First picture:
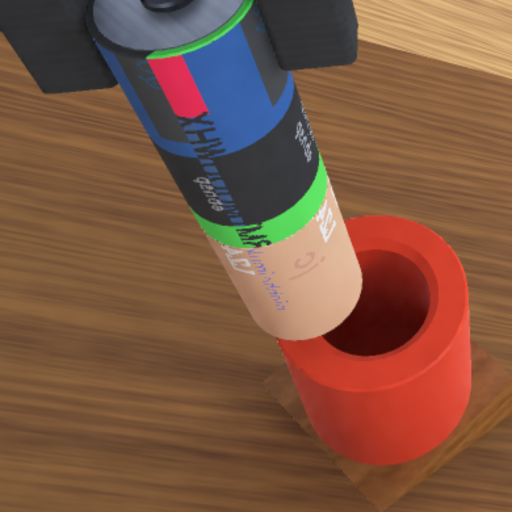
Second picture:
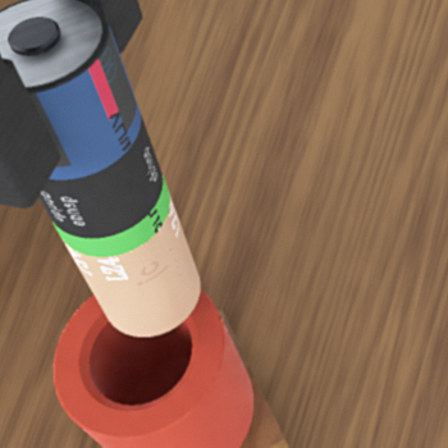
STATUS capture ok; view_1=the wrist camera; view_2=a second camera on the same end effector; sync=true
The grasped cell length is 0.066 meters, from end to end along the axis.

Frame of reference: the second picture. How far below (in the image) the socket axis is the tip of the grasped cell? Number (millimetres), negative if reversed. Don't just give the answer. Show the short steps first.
Tip at (152, 292), socket at (138, 350)
Gap along the axis ≈ 4.0 mm
Pushed straight in, it lands at (158, 301)
Its miss has a component of 48.5 px up in the image
Scale that way ≈ 5.04 px/mm
Offset = 48.5 / 5.04 = 9.6 mm
Answer: -9.6
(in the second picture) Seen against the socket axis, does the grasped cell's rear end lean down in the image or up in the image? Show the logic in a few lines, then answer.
Tip at (152, 292)
50 mm back along its center line: (72, 118)
If it were straight, that would be at (57, 136)
The difference has a component of 19.0 px up in the image
At about 5.9 px/mm, that's 19.0 / 5.9 = 3.2 mm
Its rear end leans asin(3.2 / 50) = 4° that way, so its tip points down in the image
Answer: Up
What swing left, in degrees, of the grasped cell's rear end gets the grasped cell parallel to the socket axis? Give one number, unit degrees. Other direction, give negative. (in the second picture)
2
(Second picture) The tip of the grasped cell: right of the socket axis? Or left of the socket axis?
Right
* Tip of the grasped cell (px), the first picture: (305, 288)
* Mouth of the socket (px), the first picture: (370, 296)
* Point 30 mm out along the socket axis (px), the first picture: (349, 194)
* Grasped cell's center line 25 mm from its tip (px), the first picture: (266, 201)
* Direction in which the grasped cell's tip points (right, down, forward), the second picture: [0.05, 0.64, 0.77]
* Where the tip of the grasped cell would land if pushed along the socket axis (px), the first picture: (309, 300)
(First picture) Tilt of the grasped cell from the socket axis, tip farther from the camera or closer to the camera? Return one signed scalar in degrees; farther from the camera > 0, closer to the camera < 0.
-2
